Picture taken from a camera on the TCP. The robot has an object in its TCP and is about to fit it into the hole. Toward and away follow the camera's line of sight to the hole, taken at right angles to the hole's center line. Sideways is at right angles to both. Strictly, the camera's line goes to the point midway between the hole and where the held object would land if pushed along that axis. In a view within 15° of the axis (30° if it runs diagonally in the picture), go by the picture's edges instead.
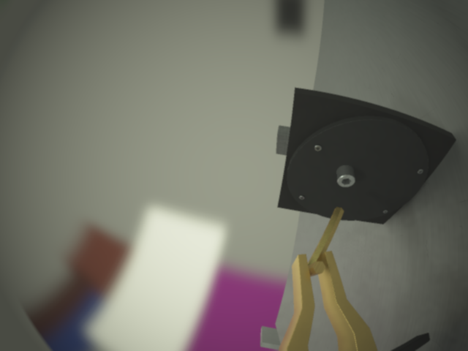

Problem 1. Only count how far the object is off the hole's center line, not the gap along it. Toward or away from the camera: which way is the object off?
Away from the camera
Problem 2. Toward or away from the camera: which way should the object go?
Toward the camera
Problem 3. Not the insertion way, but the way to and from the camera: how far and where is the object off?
10 mm too far from the camera
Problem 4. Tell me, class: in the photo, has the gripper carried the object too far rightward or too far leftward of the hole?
It has carried it too far leftward.
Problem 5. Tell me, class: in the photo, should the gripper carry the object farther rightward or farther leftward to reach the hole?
It should carry it farther rightward.
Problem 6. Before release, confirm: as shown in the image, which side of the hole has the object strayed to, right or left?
Left
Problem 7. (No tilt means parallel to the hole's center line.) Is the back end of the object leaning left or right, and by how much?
Left, 20°
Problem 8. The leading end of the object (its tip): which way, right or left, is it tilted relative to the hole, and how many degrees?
Right, 20°
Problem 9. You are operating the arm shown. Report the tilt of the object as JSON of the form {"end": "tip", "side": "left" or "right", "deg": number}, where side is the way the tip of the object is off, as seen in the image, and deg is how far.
{"end": "tip", "side": "right", "deg": 20}
